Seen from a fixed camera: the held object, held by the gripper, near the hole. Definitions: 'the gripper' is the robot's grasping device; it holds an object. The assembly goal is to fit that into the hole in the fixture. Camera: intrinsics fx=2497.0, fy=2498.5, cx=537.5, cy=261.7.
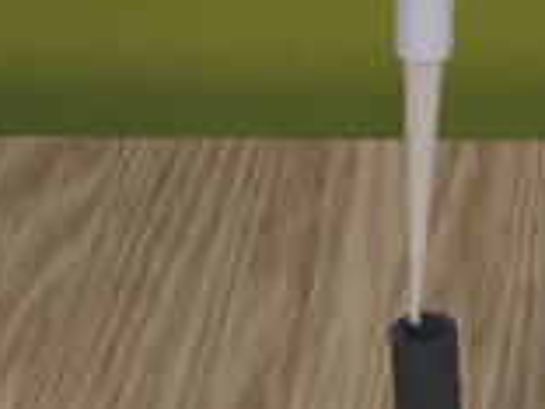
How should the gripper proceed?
Swing the object's rear end 4° left, pivoting on its tip. Shift the object 1.2 mm right and 0.8 mm away from the camera. Then push it straight in.
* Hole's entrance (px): (423, 330)
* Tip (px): (415, 321)
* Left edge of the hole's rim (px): (403, 331)
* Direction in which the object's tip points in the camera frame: [-0.05, 0.84, 0.54]
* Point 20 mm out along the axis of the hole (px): (416, 218)
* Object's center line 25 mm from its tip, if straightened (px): (406, 180)
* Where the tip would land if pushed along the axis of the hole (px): (415, 333)
